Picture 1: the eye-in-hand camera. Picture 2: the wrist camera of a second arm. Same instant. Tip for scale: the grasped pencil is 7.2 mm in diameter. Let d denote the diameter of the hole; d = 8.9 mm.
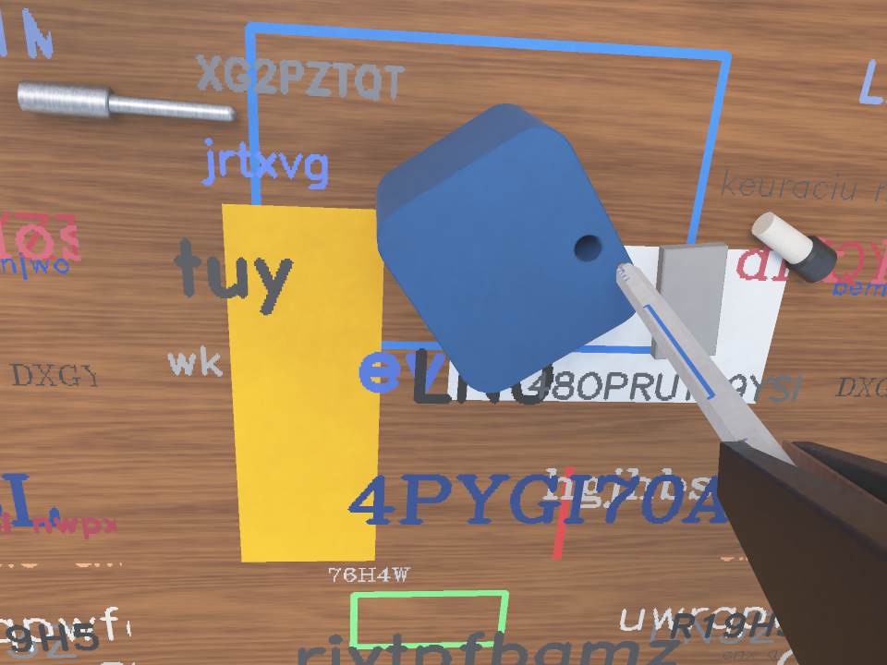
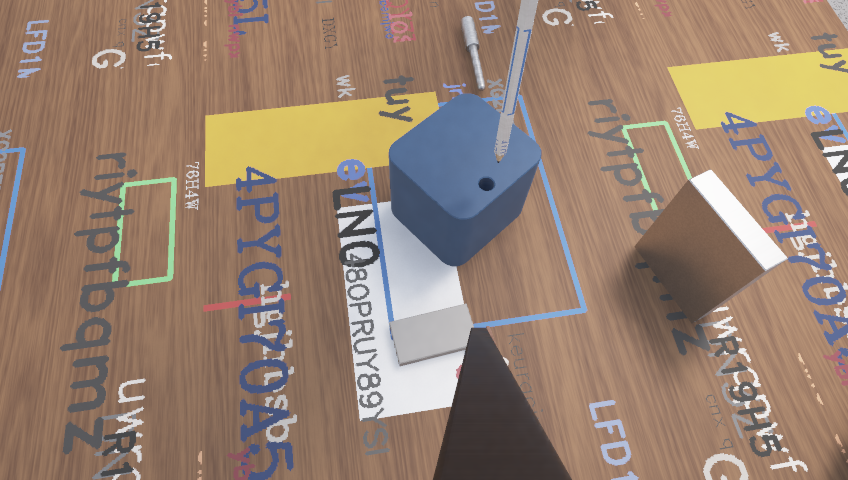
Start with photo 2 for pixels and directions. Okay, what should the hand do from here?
Swing the grasped pencil's tail end 4 deg closer to the camera, pivoting on its leading end. Move the grasped pencil 3.4 mm left and 1.2 mm farther from the camera. Then push it straight in.
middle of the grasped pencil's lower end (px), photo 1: [620, 264]
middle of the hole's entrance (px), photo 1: [588, 249]
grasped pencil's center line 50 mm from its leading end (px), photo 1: [669, 331]
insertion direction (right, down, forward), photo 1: [-0.08, -0.39, 0.92]
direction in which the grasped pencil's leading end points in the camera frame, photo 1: [0.00, -0.39, 0.92]
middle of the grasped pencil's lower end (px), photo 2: [498, 162]
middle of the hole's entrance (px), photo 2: [486, 183]
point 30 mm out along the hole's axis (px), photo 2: [493, 152]
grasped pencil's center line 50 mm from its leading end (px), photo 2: [511, 91]
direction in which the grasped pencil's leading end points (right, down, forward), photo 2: [-0.02, 0.52, 0.85]
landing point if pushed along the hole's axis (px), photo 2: [492, 186]
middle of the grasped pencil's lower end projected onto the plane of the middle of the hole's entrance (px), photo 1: [597, 241]
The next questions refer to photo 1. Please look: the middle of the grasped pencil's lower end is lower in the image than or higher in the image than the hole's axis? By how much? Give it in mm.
higher, 2.5 mm
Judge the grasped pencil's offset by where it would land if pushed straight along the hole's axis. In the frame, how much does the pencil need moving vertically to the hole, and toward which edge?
2.5 mm, toward the bottom edge
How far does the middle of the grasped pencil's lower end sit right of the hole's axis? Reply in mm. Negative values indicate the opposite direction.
2.6
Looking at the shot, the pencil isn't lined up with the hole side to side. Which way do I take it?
Left
